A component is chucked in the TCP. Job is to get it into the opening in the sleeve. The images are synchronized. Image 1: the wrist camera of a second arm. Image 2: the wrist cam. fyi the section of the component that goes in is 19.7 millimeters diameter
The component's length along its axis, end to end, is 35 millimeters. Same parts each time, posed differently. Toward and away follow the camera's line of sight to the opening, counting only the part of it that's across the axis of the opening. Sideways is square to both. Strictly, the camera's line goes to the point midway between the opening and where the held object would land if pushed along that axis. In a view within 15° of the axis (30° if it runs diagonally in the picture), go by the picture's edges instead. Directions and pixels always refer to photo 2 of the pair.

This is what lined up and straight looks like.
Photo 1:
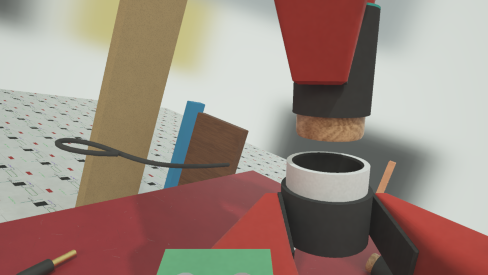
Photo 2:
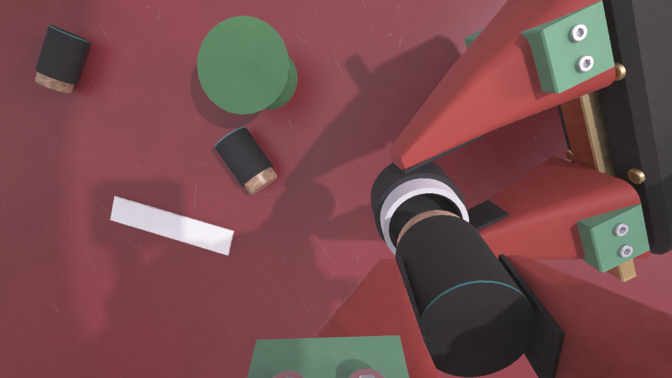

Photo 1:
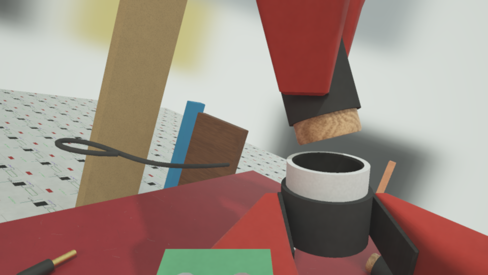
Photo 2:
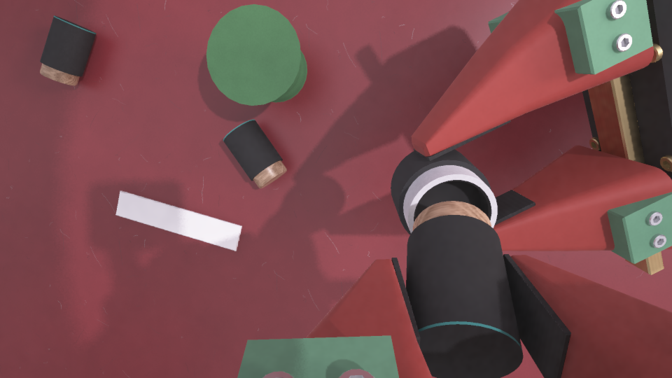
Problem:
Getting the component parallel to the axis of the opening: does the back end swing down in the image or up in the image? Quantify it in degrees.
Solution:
19 degrees up
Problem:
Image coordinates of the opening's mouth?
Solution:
(452, 216)
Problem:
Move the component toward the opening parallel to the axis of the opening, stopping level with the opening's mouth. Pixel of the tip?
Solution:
(444, 216)

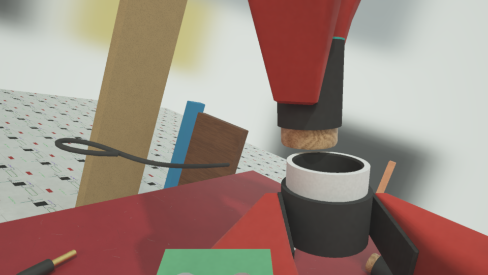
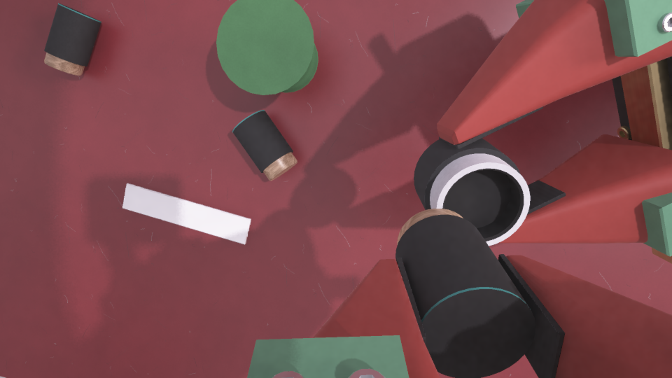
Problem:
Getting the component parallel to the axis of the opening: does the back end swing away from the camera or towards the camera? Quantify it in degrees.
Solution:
2 degrees towards
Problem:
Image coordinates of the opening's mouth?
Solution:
(483, 206)
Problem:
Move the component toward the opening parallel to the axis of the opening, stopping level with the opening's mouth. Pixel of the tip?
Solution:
(431, 235)

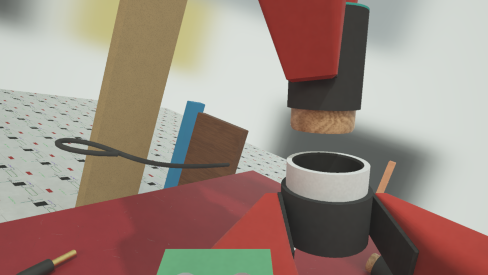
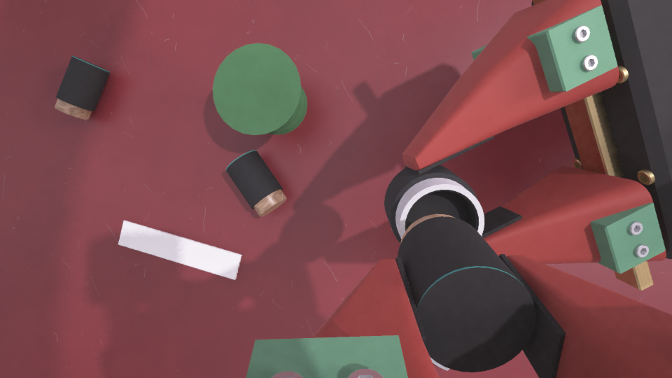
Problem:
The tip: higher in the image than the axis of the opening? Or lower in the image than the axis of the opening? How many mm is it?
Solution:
3 mm lower
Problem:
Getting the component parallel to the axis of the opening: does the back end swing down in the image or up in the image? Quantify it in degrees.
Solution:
0 degrees
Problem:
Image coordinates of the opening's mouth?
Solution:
(441, 225)
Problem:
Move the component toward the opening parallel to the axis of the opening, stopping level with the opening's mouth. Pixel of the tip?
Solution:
(427, 234)

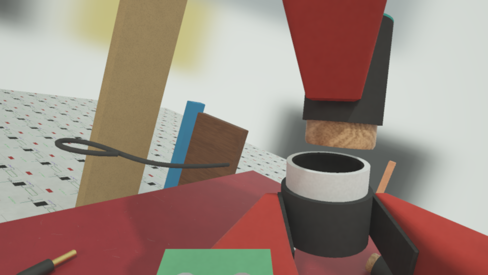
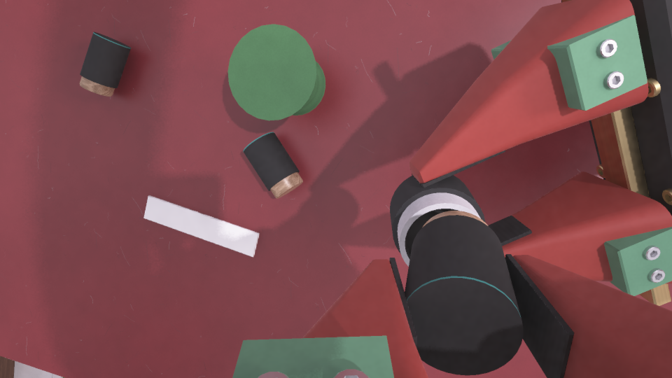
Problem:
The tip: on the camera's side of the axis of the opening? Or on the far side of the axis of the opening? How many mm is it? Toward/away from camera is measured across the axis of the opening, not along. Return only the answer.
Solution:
2 mm to the camera's side
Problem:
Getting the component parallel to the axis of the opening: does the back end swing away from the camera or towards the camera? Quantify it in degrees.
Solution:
4 degrees away
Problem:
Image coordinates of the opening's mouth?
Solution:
(443, 243)
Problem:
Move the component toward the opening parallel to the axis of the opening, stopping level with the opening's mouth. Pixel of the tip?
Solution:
(451, 232)
